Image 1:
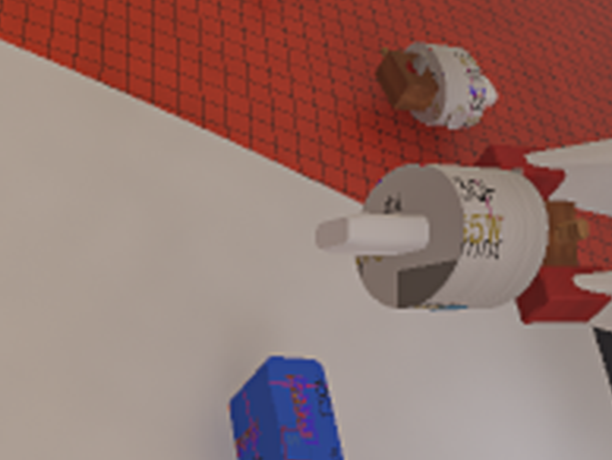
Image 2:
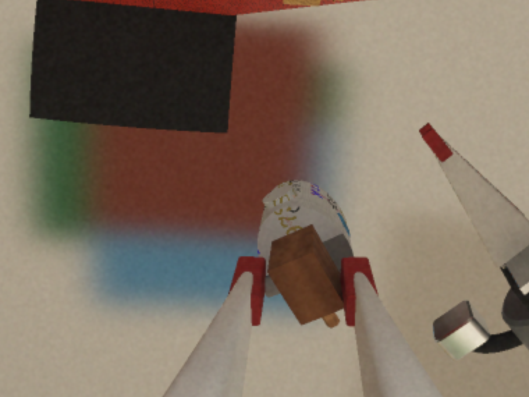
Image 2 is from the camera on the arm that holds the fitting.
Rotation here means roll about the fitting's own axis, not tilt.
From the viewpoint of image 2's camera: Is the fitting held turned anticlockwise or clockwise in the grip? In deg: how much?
Anticlockwise, 27°
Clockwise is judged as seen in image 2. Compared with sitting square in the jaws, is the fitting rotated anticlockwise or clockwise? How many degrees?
Anticlockwise, 27°
